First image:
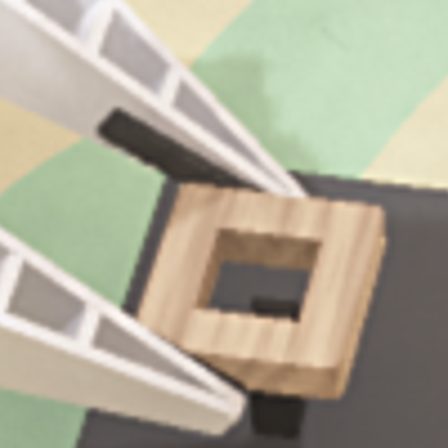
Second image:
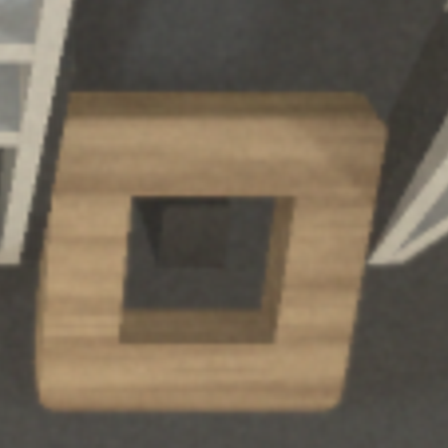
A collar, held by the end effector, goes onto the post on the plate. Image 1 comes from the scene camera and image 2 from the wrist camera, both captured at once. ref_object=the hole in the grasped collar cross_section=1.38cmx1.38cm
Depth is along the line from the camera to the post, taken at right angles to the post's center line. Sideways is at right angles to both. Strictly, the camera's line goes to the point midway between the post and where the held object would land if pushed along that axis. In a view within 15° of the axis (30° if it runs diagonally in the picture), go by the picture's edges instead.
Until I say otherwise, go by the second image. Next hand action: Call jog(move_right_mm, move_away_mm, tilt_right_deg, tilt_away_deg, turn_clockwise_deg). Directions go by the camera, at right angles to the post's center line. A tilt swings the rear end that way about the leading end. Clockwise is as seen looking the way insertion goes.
jog(0.2, 1.1, 0, 0, 0)
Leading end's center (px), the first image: [261, 306]
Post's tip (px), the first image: [270, 316]
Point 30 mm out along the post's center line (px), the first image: [255, 160]
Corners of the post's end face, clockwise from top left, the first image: [253, 296], [298, 301], [288, 337], [242, 332]
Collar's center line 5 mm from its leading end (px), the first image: [259, 281]
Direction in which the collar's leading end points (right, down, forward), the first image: [-0.01, 0.78, 0.63]
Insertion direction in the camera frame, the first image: [-0.01, 0.78, 0.63]
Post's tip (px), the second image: [194, 238]
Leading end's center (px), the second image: [192, 240]
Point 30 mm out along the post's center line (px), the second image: [258, 404]
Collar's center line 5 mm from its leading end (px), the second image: [202, 264]
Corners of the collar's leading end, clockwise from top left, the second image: [49, 91], [369, 91], [322, 374], [33, 374]
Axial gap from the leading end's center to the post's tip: 2.5 mm
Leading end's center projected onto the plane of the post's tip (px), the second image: [188, 228]
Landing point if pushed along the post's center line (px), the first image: [262, 319]
